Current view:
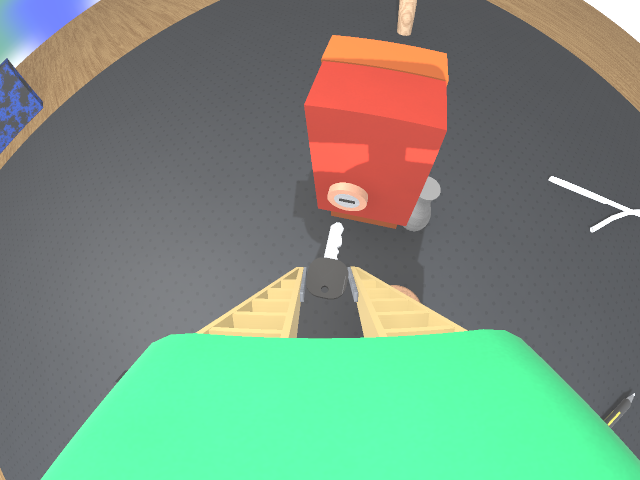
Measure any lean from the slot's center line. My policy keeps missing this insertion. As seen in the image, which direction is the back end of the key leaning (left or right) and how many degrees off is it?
Right, 2 degrees

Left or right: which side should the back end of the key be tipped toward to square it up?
Left

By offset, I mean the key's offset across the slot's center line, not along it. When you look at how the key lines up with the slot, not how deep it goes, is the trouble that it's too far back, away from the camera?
Yes

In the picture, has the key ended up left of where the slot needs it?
Yes
